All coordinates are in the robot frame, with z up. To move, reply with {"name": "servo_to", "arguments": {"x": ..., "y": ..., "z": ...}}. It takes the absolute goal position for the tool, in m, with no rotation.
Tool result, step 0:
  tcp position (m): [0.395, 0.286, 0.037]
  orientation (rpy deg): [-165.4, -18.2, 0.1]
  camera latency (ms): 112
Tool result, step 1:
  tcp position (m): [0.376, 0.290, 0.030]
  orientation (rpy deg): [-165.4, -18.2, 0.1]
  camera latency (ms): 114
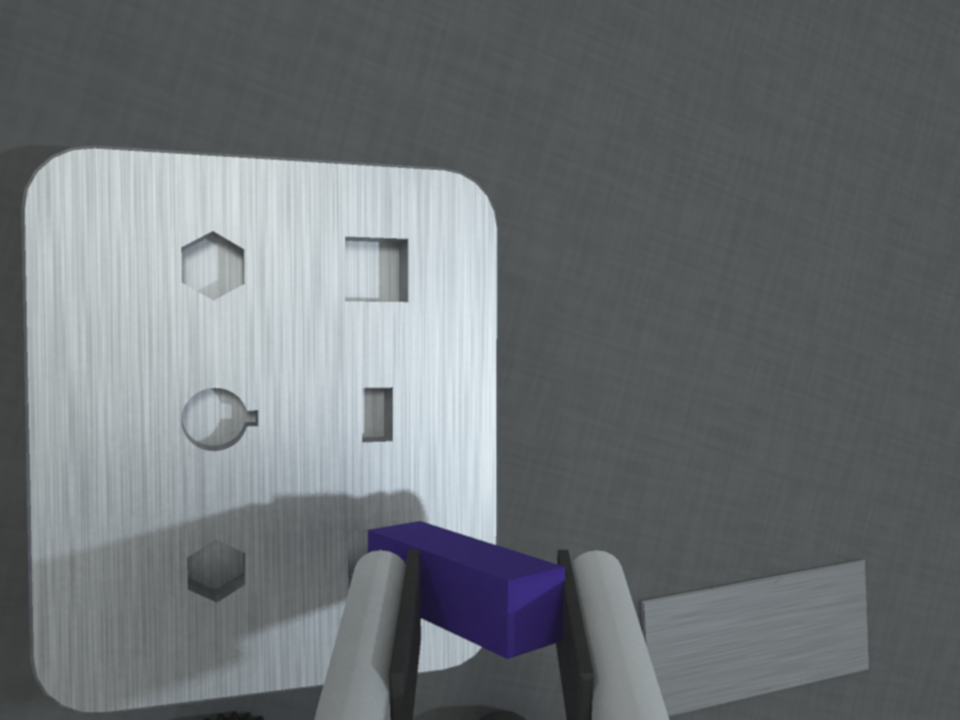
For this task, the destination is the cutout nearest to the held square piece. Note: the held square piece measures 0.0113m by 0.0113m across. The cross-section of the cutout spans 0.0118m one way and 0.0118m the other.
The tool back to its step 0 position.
{"name": "servo_to", "arguments": {"x": 0.395, "y": 0.286, "z": 0.037}}
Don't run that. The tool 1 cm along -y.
{"name": "servo_to", "arguments": {"x": 0.376, "y": 0.280, "z": 0.030}}
